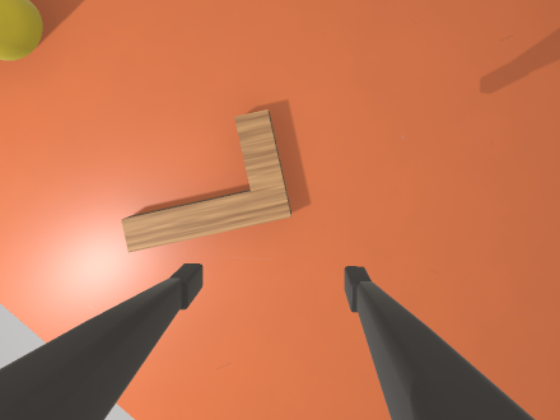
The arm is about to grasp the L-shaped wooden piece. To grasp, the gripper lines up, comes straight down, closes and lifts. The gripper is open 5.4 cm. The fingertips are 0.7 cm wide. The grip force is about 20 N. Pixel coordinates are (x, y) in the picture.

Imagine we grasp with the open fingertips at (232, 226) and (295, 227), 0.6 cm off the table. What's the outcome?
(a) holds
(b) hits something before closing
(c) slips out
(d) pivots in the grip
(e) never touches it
b
